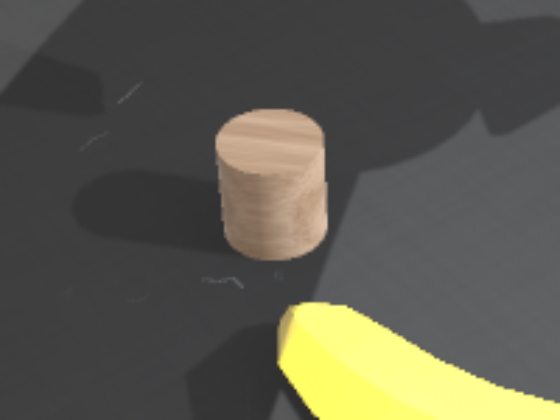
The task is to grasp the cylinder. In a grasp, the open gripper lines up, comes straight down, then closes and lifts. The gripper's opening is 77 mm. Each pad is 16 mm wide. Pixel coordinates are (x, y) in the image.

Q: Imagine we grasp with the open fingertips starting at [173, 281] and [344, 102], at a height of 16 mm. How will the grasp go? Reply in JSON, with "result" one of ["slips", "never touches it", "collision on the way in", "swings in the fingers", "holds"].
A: {"result": "holds"}
